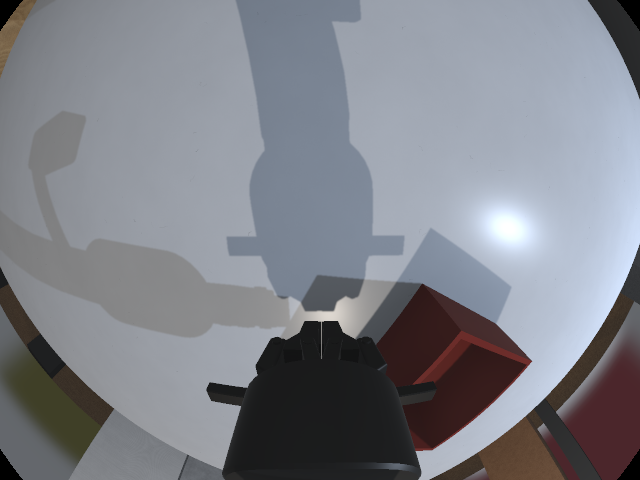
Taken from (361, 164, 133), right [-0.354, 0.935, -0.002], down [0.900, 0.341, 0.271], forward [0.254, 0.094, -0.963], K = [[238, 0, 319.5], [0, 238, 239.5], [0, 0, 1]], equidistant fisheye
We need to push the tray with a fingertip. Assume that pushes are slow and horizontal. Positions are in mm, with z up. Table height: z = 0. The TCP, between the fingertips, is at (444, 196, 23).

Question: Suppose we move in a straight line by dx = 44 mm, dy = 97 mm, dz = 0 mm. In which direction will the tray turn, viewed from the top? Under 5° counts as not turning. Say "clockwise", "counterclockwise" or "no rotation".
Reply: counterclockwise
